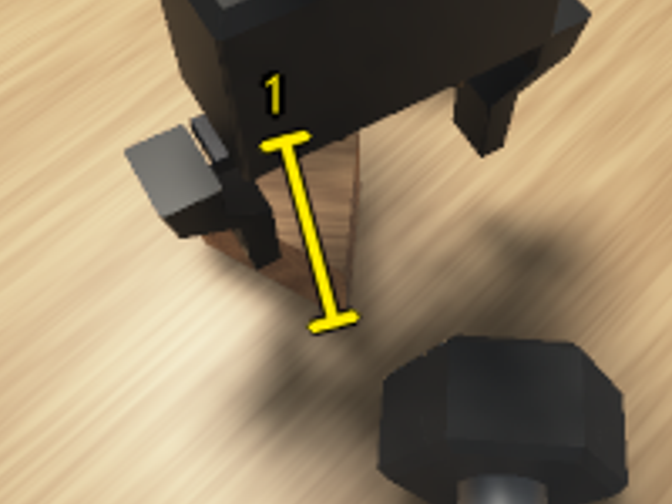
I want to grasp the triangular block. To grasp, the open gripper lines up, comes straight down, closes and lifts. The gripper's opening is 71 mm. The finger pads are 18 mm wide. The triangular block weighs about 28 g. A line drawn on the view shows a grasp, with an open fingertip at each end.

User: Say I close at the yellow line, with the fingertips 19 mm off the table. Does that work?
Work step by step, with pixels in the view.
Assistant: Open fingertips: [285, 141] and [333, 321]
Way in: clear.
The fingers overlap it by 14 mm from their tips.
Width at the pads: 47 mm
Once gripped, the pads press on it about 5° from head-on.
Weight: about 28 g
Center of mass: [300, 223], 8 mm horizontally from the middle of where it's gripped
The pads can hold that.
Answer: Yes
